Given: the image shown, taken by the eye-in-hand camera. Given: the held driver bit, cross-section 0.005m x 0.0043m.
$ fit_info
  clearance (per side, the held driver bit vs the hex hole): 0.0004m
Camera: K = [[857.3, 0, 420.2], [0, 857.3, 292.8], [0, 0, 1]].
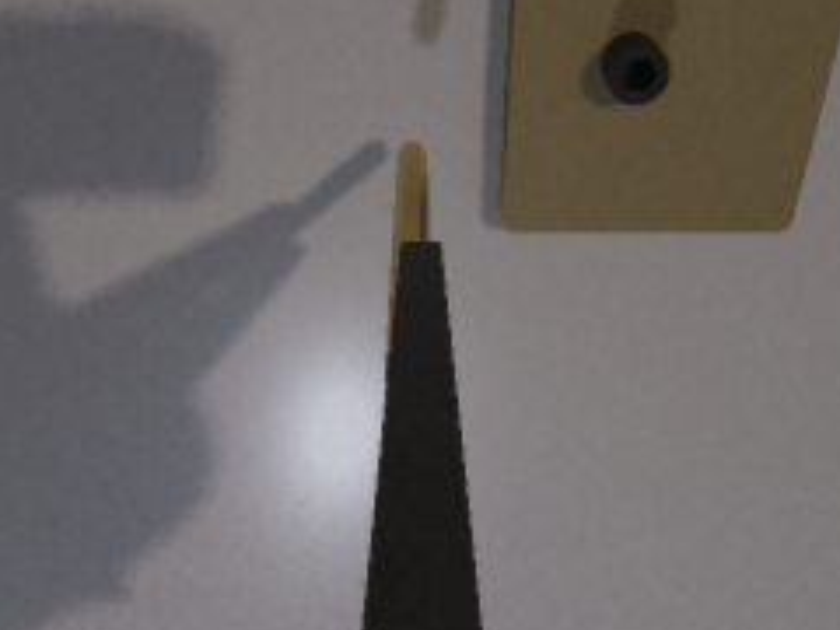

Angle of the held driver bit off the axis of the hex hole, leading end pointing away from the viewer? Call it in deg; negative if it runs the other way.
0
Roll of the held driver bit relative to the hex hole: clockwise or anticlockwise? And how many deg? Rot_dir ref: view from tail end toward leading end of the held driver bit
Can't tell exactly from this view: probably between 23° clockwise and 5° anticlockwise. I'd look again from closer, or from another side.
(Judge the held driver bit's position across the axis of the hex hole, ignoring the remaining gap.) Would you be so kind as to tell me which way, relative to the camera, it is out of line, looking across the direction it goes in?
Away from the camera
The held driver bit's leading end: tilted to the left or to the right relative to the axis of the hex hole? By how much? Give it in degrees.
0°
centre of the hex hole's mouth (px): [639, 75]
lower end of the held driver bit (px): [412, 153]
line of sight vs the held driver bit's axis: 23°
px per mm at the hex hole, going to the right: 6.5
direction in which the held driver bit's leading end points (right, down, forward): [0.00, -0.53, 0.85]
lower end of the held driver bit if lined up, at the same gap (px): [639, 75]
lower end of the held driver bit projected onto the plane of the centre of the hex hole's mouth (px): [412, 153]
